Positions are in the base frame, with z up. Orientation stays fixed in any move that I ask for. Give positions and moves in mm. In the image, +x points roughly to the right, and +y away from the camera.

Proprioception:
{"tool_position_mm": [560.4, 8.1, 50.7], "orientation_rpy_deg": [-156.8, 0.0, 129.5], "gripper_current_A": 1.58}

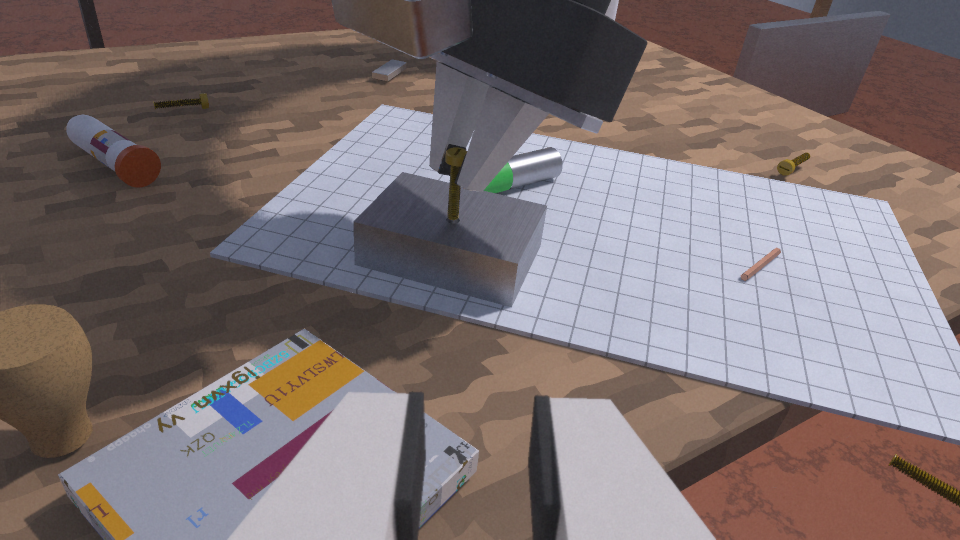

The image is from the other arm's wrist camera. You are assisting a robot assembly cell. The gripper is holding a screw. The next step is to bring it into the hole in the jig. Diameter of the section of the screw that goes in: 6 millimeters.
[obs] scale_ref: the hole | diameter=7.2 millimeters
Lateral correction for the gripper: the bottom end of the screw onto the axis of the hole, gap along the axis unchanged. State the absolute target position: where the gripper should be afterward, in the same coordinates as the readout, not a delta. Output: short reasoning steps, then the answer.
Now at [560.4, 8.1, 50.7]
Move by [0.1, -0.2, 0.0]
x: 560.4 + 0.1 = 560.5
y: 8.1 - 0.2 = 7.9
z: 50.7 + 0.0 = 50.7
=> [560.5, 7.9, 50.7]
